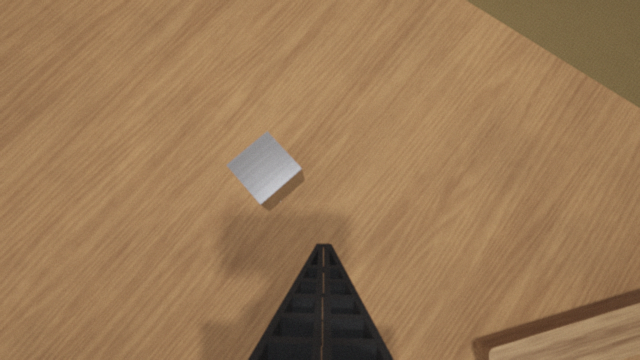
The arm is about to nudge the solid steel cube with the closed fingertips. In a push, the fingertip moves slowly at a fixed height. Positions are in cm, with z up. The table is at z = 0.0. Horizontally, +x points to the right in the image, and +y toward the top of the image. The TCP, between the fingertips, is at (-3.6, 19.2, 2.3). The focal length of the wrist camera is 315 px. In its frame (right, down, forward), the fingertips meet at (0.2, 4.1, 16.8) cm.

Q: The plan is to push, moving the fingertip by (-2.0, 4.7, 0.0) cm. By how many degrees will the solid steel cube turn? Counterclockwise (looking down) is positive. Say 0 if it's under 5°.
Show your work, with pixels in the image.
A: The push goes from (323, 257) to (288, 172).
In the image, it goes mostly up.
The center of mass is at (268, 173). Projected to the push's height, it's at (265, 169).
The push's line passes right of the center of mass.
Pushing up, right of the center of mass, turns it counterclockwise.
Answer: 28
